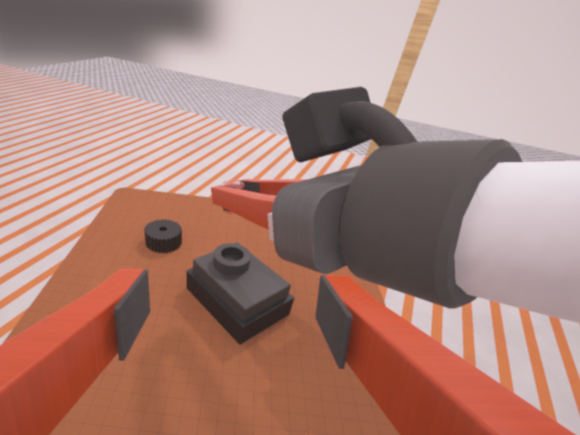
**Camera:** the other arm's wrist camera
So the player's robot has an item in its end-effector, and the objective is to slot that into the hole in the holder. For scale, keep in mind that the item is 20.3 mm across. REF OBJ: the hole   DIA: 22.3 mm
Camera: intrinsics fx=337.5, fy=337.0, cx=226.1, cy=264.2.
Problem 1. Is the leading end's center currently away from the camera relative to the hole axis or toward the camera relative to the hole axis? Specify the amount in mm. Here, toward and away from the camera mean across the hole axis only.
Away, 3 mm

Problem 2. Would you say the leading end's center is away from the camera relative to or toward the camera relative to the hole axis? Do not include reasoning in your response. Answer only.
Away

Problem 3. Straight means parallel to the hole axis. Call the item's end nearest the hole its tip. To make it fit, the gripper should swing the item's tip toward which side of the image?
Left
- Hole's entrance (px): (232, 253)
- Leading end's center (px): (234, 210)
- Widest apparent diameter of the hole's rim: 23 px
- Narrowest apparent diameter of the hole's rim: 14 px
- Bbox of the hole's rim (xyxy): [220, 246, 243, 261]
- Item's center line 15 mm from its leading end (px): (232, 194)
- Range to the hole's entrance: 32.4 cm
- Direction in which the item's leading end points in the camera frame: [0.09, 0.79, 0.61]
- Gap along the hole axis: 46 mm
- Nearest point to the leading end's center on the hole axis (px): (237, 212)
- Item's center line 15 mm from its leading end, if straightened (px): (235, 194)
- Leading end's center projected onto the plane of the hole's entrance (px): (229, 251)
